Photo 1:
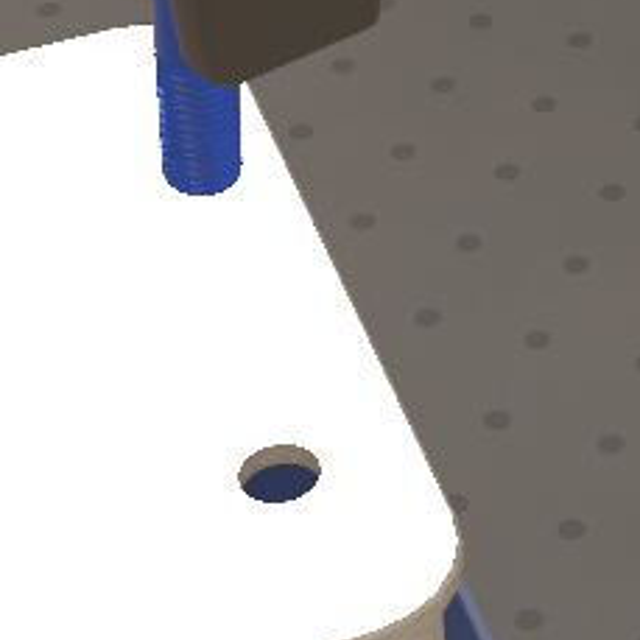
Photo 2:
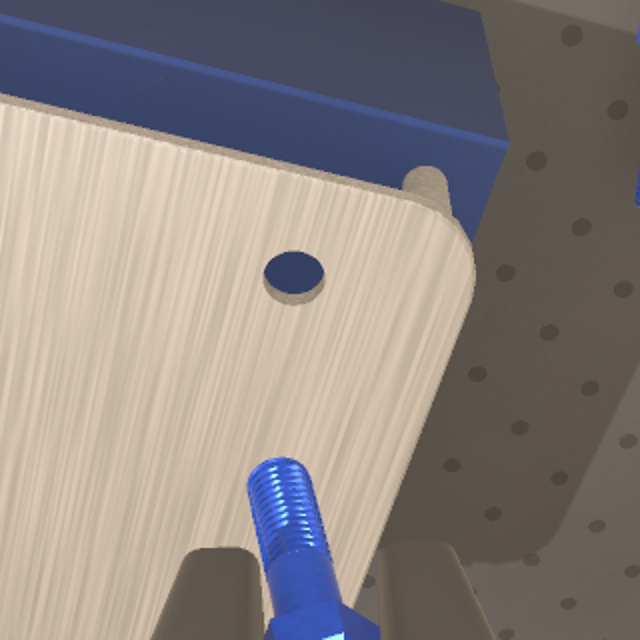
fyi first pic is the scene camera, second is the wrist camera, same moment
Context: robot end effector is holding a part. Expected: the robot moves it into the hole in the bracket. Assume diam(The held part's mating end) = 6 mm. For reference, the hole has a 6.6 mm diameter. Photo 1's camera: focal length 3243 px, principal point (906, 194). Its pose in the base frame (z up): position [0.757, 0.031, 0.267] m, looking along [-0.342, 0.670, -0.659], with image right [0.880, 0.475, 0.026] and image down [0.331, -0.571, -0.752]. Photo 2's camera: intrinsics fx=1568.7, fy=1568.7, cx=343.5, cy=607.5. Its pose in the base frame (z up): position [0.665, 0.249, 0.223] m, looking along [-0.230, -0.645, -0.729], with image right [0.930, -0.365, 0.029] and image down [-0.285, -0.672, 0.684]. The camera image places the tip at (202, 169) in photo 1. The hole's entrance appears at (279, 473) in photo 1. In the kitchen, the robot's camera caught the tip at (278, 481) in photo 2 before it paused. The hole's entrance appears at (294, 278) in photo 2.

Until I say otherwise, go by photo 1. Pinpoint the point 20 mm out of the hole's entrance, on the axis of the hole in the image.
(252, 289)

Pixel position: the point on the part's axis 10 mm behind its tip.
(198, 73)

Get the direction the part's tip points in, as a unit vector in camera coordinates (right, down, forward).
[-0.13, 0.67, 0.73]

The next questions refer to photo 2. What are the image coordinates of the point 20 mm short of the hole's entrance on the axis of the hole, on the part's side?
(295, 389)

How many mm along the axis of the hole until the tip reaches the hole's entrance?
31.9 mm

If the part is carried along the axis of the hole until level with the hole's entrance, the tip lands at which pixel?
(278, 293)

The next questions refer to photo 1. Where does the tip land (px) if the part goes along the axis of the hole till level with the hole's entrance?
(249, 471)

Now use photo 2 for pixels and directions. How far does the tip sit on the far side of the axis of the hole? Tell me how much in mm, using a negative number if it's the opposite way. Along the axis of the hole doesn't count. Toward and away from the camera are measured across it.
1.8

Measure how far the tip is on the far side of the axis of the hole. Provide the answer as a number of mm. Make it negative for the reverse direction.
1.8

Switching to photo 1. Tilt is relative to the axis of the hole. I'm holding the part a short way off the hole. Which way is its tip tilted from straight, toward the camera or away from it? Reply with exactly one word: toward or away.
away

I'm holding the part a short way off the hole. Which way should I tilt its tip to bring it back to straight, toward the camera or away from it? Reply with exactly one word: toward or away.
toward
